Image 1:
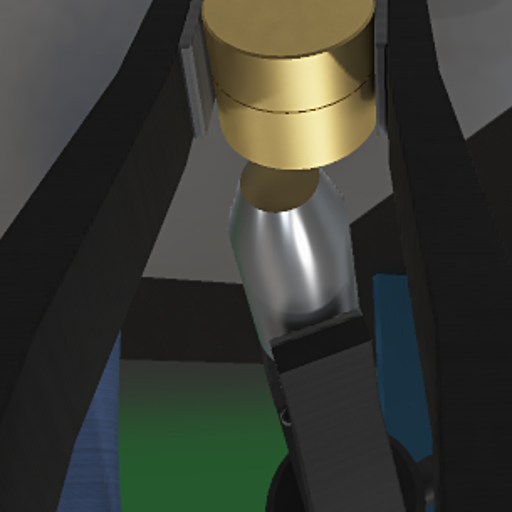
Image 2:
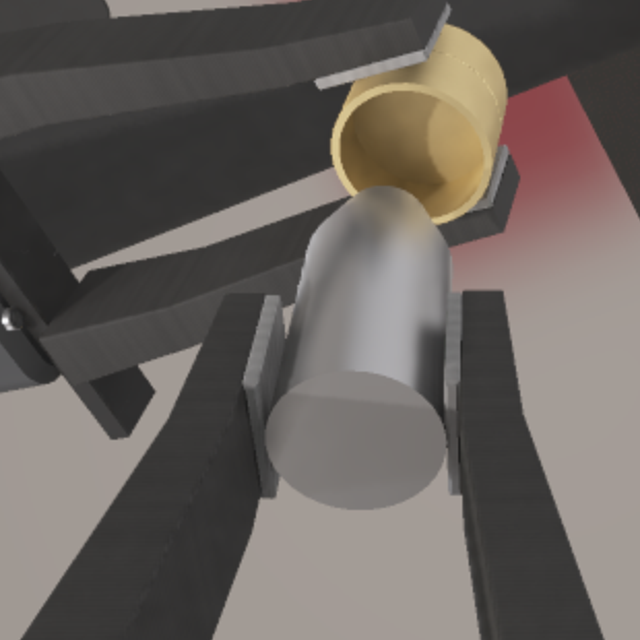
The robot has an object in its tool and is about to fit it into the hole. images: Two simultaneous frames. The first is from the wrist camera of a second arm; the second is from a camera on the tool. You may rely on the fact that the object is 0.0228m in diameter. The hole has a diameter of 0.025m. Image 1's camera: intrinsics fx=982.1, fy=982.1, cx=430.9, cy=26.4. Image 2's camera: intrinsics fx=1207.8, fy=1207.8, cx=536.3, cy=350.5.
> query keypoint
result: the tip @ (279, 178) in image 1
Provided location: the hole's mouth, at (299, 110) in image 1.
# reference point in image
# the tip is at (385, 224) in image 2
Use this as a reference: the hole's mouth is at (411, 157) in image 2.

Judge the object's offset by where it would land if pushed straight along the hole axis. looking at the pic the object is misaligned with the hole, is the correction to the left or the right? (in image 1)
to the right
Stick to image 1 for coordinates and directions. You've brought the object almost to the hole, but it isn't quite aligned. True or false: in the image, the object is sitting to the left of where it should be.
True
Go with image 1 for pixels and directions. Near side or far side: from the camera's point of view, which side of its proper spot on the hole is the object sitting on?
Near side
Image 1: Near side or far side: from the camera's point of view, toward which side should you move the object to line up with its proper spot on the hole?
Far side
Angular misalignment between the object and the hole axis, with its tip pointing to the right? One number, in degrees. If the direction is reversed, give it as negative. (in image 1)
-2
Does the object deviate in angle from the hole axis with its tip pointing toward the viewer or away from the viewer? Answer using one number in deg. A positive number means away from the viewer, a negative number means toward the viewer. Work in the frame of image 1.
-8
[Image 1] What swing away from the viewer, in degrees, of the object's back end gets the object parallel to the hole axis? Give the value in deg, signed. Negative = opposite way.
-8
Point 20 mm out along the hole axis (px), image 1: (307, 186)
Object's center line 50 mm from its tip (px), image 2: (360, 411)
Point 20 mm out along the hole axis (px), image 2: (390, 221)
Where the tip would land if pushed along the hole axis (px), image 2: (398, 183)
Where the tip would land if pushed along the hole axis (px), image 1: (273, 128)
